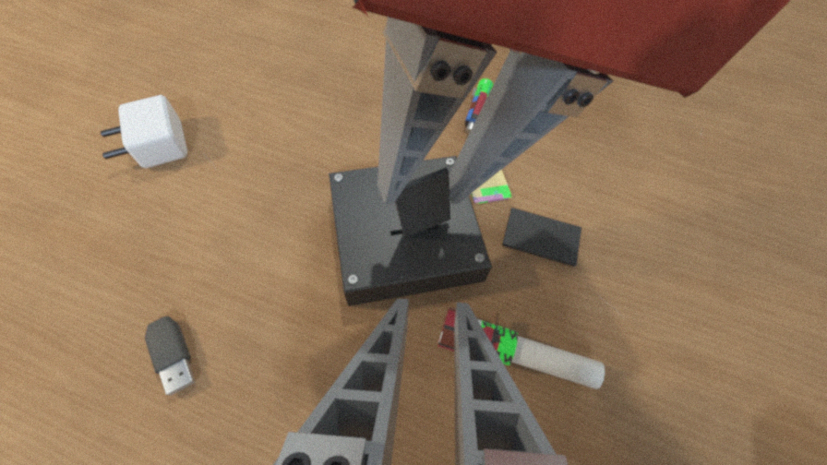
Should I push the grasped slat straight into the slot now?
No. Tilt the grasped slat's upper end 7° to the right, pivoting on its bottom. Roll it 10° clockwise, as seen from its upper end. Move the grasped slat 6.2 mm to the left and 1.4 mm nearer to the camera. Then slide it straight in.

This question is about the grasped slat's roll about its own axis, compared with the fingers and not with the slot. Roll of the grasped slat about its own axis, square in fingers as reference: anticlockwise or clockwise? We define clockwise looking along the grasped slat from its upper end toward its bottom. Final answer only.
anticlockwise
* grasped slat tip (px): x=426, y=226
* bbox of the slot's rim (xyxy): [389, 223, 439, 236]
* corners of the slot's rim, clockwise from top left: x=389, y=230, x=438, y=223, x=439, y=228, x=390, y=236
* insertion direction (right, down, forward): [-0.03, 0.49, 0.87]
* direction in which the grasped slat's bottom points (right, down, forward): [0.10, 0.47, 0.88]
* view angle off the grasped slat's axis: 29°
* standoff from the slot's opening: 1.9 mm
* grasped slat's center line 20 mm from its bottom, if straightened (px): x=429, y=206
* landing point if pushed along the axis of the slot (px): x=426, y=228
